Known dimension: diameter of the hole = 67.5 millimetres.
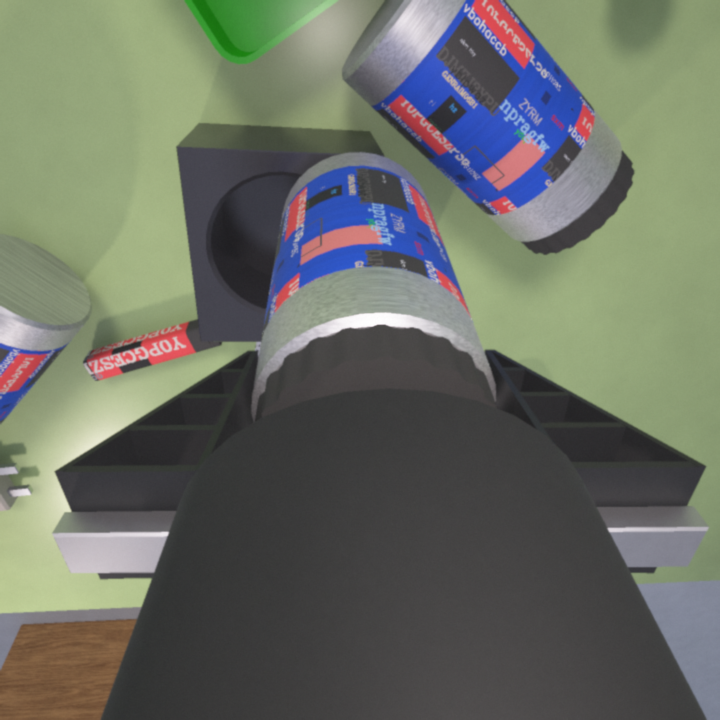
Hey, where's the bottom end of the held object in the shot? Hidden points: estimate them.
[356, 226]
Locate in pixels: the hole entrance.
[284, 250]
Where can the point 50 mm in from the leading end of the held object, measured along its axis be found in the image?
[362, 284]
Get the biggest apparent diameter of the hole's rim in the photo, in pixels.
146 px
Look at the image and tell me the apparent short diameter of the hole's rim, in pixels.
136 px
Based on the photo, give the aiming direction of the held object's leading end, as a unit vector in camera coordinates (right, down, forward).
[-0.05, -0.63, 0.77]
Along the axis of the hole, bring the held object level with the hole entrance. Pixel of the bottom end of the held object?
[355, 220]
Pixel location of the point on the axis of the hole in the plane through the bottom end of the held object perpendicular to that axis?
[283, 256]
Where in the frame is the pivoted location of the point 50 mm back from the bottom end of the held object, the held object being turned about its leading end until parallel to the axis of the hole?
[368, 272]
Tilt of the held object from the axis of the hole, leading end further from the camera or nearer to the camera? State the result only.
Nearer
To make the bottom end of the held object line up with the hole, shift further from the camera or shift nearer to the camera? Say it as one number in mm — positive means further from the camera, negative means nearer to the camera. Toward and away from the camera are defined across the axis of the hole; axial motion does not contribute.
11.9
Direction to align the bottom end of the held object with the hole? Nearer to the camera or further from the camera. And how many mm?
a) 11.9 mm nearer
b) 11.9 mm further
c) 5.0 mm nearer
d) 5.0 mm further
b
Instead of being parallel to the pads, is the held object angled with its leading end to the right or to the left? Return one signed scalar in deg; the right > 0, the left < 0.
-2
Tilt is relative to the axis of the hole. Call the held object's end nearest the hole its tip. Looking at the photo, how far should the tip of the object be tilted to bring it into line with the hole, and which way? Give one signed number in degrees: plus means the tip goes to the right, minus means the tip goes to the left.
-3°
